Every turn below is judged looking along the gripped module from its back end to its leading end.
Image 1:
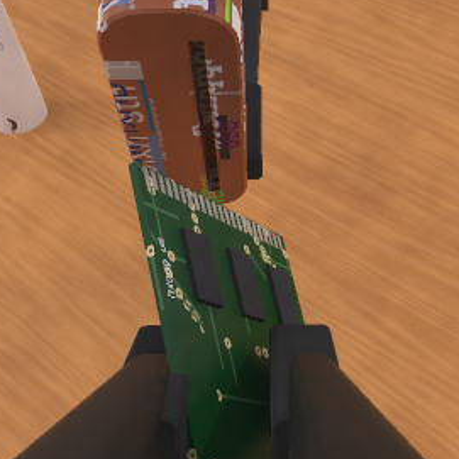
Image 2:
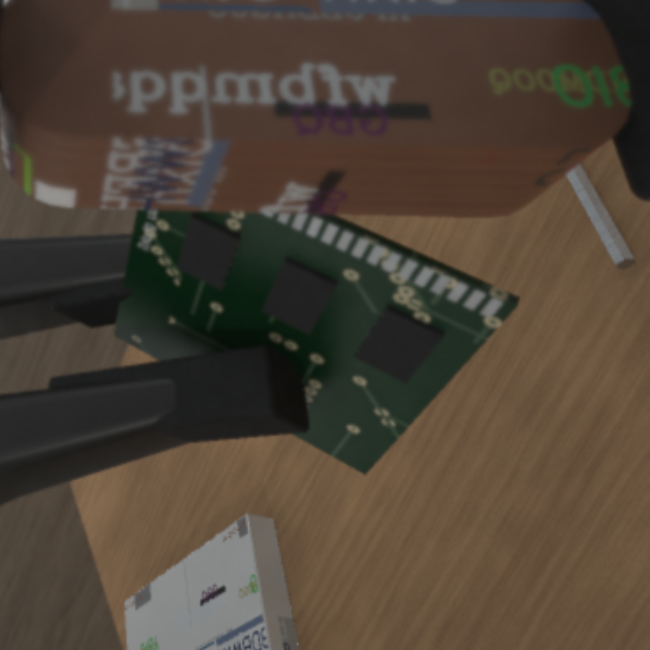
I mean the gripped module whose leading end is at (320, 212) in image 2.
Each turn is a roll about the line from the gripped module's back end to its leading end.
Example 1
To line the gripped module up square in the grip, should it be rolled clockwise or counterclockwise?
clockwise
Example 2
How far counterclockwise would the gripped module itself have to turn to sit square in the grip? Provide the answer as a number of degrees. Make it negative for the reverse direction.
-31
